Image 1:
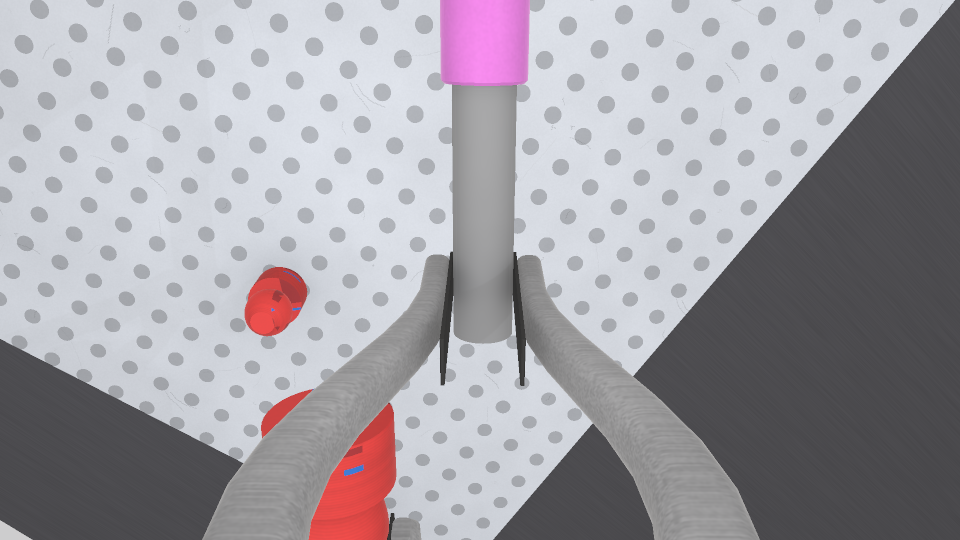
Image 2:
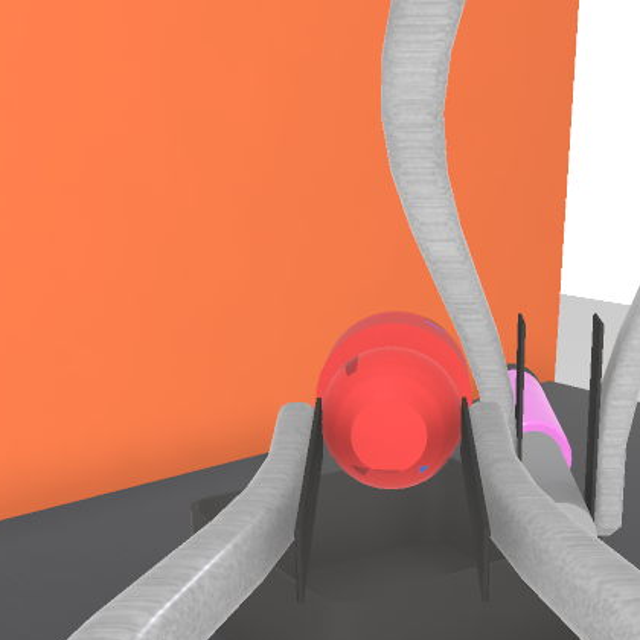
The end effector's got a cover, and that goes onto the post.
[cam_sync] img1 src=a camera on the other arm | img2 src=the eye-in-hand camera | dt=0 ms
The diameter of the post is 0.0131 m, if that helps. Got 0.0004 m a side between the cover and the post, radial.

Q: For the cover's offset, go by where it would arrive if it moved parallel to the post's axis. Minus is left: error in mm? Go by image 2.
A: -24 mm
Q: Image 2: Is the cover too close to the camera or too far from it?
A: Too close
